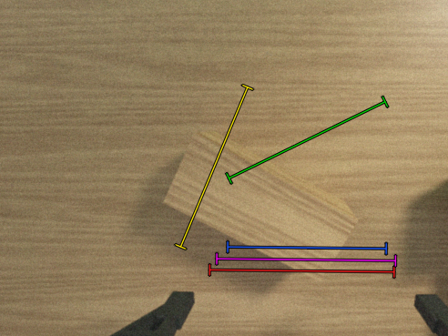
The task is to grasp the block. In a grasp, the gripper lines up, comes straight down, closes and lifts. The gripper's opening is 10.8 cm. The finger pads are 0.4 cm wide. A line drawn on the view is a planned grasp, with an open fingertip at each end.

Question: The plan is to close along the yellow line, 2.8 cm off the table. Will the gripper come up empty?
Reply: No
